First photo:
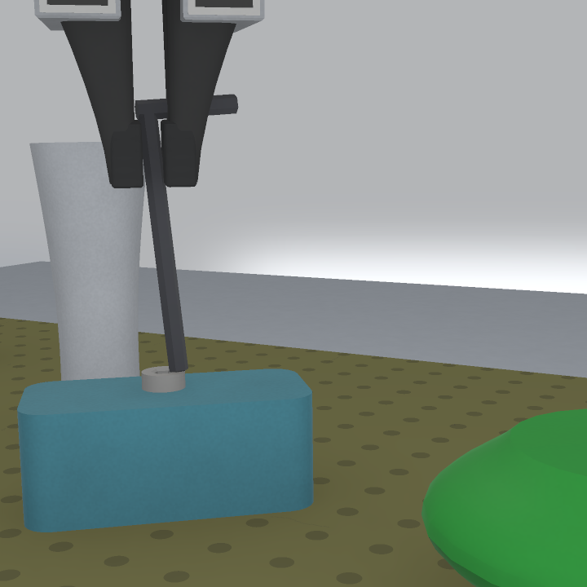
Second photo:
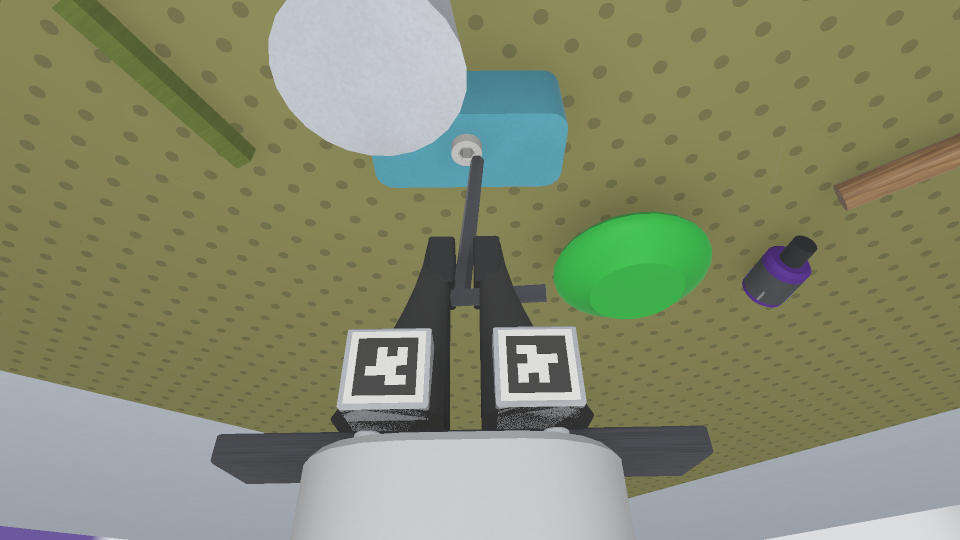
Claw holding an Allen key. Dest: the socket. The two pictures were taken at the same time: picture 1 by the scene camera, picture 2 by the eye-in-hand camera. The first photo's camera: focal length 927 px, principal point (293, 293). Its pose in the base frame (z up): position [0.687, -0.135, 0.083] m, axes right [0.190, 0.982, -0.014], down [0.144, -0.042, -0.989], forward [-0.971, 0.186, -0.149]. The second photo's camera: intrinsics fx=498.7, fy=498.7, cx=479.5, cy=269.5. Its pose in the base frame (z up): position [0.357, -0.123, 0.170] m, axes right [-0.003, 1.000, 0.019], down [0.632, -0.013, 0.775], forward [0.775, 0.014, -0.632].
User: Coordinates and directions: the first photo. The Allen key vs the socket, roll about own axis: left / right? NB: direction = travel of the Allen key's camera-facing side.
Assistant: right
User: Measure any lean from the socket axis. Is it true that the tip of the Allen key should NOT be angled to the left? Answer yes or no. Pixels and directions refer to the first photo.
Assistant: no
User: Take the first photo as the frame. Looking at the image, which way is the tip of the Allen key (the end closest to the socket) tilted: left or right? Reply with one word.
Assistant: right
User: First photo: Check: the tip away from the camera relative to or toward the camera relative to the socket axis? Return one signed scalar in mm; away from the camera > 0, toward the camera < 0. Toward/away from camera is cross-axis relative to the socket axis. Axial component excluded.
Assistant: -2.2
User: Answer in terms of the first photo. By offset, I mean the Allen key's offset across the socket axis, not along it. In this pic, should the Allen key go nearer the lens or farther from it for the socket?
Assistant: Farther
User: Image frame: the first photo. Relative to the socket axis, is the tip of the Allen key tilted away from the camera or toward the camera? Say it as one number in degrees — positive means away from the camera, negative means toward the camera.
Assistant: -4
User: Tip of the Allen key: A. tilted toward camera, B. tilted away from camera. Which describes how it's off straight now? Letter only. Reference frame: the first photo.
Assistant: A
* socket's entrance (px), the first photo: (163, 370)
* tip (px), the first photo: (178, 370)
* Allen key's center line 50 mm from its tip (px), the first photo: (153, 163)
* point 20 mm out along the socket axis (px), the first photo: (160, 289)
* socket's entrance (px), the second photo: (466, 153)
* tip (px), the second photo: (477, 160)
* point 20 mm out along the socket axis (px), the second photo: (466, 193)
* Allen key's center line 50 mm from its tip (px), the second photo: (465, 263)
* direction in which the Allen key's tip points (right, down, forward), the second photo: [0.06, -0.72, 0.69]
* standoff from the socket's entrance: 0.4 mm
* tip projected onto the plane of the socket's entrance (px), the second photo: (477, 159)
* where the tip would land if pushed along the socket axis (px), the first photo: (179, 372)
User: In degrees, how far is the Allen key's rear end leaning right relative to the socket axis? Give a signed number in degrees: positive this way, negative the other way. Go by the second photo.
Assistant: -5
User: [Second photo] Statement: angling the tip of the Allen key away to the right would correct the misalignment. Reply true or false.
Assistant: false
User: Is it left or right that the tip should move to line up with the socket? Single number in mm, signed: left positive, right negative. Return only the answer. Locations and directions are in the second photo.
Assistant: 3.6
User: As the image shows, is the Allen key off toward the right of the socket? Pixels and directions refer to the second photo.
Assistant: Yes
